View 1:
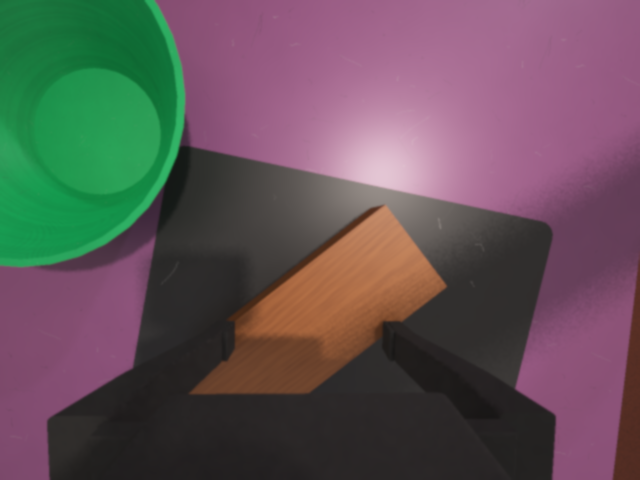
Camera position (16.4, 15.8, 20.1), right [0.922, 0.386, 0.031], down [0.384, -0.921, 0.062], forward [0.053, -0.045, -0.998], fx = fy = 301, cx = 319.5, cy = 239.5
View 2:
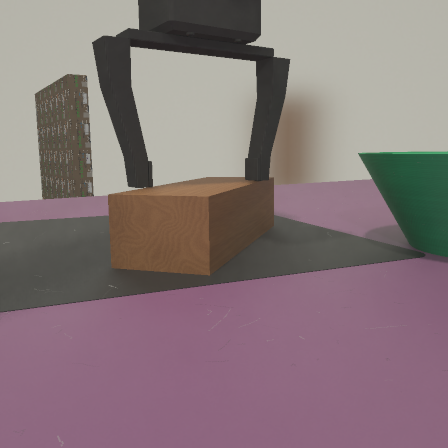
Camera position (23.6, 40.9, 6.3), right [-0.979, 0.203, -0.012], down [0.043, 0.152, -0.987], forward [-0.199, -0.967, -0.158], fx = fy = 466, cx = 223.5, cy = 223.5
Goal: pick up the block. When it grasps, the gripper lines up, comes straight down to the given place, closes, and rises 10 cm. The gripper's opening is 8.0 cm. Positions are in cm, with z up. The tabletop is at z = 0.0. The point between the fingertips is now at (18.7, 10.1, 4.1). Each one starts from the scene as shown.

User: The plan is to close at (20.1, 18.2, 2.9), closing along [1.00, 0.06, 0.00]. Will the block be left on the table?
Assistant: Yes

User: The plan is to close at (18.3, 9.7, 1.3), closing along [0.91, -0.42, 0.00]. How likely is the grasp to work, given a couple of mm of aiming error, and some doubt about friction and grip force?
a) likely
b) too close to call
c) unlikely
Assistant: a

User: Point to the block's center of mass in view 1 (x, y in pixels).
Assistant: (301, 323)

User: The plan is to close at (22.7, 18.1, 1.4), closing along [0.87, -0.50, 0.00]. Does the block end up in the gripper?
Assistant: No.

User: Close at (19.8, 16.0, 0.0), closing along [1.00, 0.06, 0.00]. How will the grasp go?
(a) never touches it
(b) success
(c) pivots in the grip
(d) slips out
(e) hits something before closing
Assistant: e

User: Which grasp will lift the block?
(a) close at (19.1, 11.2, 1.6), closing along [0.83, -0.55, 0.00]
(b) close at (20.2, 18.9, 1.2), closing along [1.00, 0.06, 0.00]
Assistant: (a)

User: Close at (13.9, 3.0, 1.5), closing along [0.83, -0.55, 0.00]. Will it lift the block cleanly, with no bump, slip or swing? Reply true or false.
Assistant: true

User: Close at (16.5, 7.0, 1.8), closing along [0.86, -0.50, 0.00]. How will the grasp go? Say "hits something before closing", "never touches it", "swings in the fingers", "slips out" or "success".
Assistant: success

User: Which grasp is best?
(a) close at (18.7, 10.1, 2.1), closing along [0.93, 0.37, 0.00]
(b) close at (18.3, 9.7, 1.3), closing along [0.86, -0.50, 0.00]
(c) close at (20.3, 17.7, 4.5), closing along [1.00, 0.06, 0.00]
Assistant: (b)

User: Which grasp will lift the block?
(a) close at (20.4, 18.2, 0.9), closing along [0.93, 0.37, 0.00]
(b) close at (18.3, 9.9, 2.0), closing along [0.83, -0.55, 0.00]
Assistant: (b)
